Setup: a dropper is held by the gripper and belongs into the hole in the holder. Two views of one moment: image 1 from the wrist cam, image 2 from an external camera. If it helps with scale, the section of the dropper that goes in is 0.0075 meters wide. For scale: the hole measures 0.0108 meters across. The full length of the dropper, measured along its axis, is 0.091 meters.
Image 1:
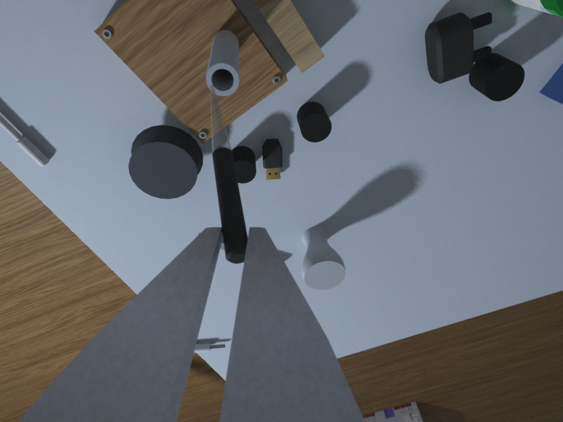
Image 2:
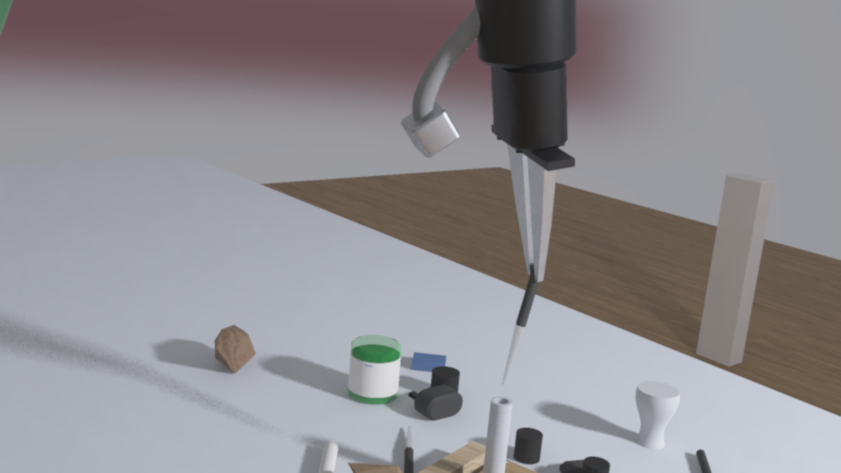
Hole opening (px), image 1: (222, 80)
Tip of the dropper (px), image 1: (211, 86)
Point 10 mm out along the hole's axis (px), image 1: (222, 87)
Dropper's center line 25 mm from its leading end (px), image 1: (217, 121)
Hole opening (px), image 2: (501, 400)
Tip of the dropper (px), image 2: (503, 383)
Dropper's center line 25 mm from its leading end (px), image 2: (512, 351)
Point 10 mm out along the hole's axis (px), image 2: (503, 388)
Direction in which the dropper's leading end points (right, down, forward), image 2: [-0.28, 0.96, 0.06]
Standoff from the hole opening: 15.5 mm
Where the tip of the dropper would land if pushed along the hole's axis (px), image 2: (500, 403)
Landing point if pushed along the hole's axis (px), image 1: (213, 75)
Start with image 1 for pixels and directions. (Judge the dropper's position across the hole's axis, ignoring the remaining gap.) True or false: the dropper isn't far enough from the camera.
True
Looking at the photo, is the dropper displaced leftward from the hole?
Yes
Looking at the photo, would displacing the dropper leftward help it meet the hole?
No
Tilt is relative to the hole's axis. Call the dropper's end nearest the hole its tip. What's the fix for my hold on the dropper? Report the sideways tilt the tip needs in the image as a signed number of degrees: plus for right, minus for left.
9°
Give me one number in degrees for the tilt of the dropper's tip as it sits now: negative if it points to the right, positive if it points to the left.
+9°
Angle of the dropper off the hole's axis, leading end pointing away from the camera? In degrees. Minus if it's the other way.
-13
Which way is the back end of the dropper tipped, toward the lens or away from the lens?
Away from the lens
